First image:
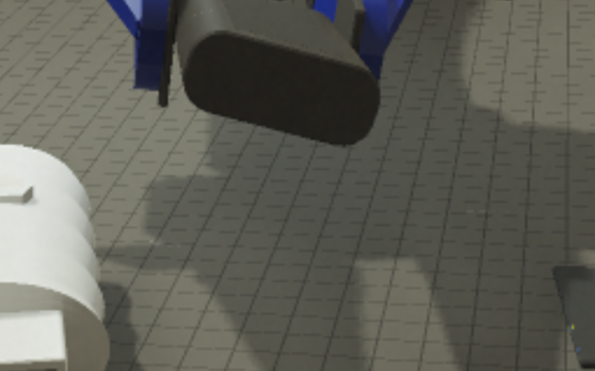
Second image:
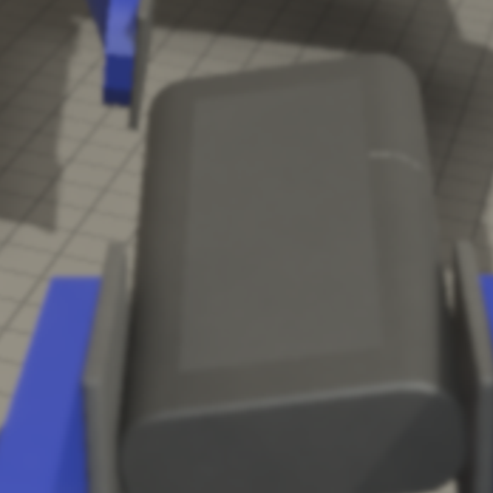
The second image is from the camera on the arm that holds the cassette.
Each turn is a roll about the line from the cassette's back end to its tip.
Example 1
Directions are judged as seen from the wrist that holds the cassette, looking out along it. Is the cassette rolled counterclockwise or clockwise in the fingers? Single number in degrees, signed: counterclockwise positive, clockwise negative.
8.1

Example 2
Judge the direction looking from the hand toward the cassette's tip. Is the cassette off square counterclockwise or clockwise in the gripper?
Counterclockwise

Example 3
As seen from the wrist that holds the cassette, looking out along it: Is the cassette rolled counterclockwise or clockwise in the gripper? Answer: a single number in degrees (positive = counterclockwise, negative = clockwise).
8.1
